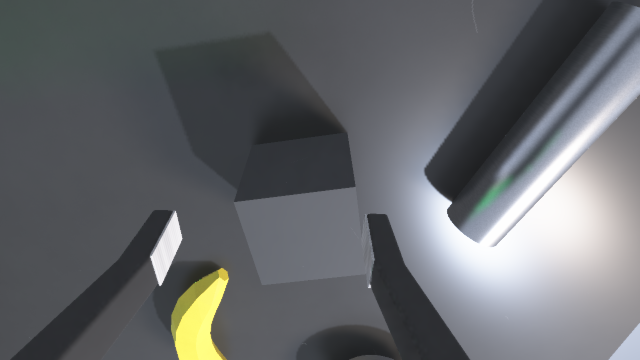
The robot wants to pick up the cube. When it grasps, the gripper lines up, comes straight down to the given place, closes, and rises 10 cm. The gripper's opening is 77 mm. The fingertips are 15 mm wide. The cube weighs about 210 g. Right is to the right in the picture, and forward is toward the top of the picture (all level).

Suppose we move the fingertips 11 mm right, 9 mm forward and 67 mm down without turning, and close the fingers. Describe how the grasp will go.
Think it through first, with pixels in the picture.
Open fingertips: (232, 134) and (370, 137)
Their height above the table: 26 mm
Way in: clear.
Between the pads: nothing. They close 2 mm to the side of it.
Answer: The fingers miss it, and close on air.
